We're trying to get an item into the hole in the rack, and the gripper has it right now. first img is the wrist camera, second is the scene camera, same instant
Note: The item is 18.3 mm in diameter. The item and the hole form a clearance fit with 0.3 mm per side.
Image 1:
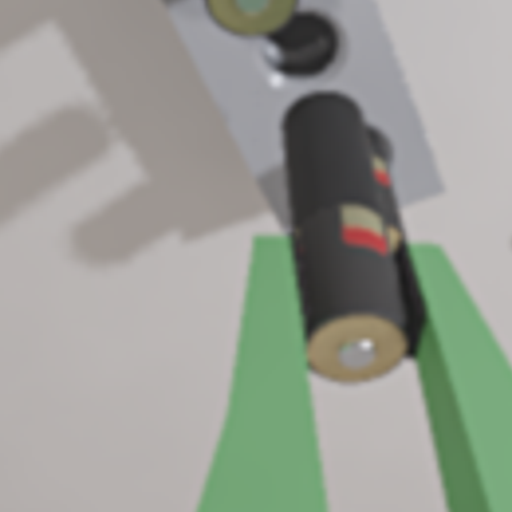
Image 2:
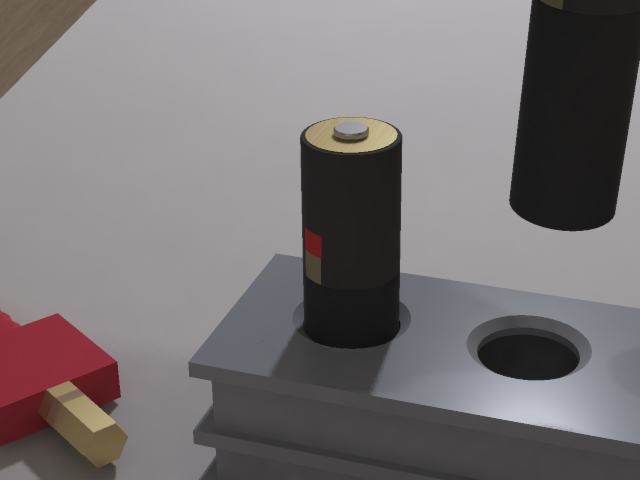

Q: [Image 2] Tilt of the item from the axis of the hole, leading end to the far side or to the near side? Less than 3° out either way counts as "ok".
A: ok
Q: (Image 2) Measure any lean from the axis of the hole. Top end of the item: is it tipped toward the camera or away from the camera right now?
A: toward
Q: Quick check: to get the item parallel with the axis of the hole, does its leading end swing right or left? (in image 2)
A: right
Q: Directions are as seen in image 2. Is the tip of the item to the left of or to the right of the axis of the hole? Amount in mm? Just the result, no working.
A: right, 3.9 mm
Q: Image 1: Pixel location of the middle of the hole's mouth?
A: (300, 49)
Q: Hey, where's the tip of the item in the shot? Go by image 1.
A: (322, 124)
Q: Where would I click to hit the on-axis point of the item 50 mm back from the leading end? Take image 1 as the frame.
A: (347, 287)
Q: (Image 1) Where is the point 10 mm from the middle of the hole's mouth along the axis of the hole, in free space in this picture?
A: (304, 69)
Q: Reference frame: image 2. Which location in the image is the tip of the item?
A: (561, 207)
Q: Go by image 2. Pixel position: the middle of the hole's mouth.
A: (528, 346)
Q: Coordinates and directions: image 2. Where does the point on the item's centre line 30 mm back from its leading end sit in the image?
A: (584, 44)
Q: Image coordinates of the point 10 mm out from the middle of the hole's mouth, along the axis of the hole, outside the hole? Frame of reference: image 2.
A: (532, 299)
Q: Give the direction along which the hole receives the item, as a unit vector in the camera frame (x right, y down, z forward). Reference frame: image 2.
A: [0.01, 0.89, 0.46]
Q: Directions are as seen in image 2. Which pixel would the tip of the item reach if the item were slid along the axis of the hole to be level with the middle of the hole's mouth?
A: (550, 347)
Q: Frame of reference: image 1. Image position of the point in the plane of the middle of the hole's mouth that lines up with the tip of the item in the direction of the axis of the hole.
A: (310, 61)
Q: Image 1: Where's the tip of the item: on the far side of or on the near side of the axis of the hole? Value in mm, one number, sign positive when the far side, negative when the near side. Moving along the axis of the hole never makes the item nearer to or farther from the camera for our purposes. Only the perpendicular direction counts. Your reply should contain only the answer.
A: 3.6
